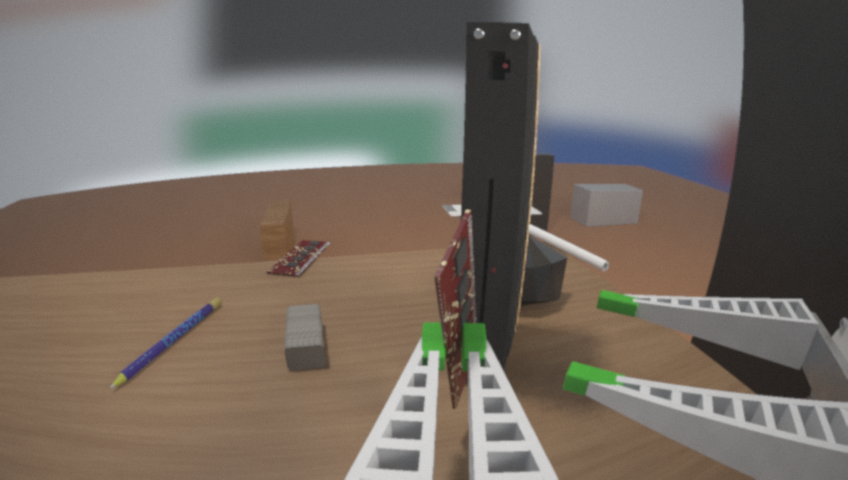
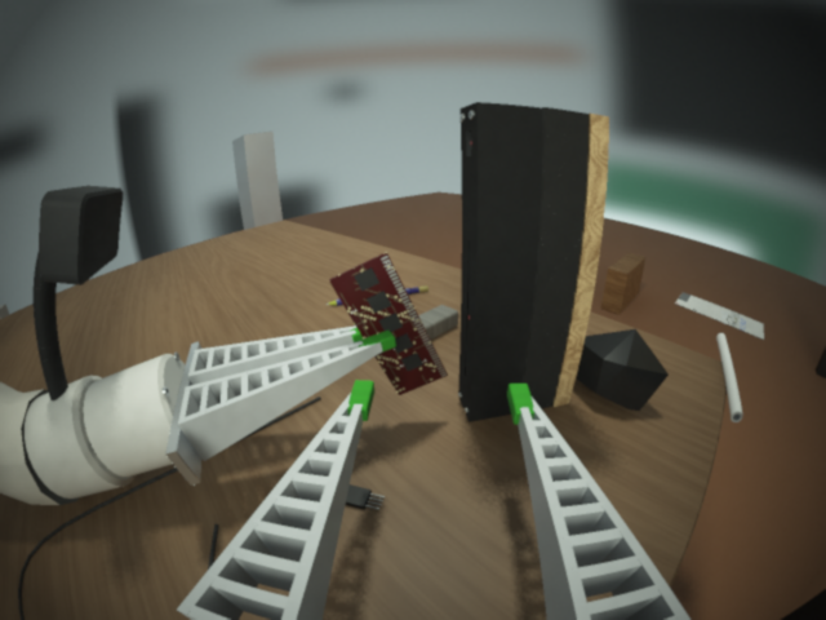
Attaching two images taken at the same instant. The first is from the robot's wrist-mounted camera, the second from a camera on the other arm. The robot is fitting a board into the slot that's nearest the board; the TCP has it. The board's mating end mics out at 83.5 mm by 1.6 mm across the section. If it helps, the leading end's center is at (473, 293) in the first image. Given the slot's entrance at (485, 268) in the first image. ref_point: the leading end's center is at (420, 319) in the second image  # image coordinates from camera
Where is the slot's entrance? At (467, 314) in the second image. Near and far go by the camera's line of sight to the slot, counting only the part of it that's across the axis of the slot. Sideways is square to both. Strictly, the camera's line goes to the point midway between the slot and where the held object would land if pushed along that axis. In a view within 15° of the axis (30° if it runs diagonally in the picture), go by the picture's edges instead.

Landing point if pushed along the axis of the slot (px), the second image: (467, 314)
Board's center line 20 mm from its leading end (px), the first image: (458, 331)
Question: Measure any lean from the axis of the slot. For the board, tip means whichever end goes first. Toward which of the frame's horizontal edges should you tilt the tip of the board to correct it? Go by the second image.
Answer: Toward the bottom edge
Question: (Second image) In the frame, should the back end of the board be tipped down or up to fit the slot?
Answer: up
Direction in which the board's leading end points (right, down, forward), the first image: [0.36, -0.63, 0.69]
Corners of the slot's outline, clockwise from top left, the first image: (489, 182), (493, 182), (481, 342), (477, 341)
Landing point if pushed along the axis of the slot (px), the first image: (485, 268)
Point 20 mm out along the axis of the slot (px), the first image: (476, 287)
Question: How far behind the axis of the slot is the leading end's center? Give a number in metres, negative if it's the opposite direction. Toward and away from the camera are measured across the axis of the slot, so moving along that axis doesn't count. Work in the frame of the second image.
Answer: 0.0000
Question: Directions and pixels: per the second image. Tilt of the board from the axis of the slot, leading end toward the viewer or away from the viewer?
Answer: Toward
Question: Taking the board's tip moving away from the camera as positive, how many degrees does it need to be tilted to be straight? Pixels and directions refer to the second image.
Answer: 13°
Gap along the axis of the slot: 0.0262 m
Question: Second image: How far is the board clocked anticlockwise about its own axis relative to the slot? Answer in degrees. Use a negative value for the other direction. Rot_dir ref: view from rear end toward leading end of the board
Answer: 0
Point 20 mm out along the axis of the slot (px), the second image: (431, 318)
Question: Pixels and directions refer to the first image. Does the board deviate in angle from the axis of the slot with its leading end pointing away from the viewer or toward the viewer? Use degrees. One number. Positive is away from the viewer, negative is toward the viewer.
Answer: -21
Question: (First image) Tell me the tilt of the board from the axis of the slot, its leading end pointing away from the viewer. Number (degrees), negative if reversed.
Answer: -21
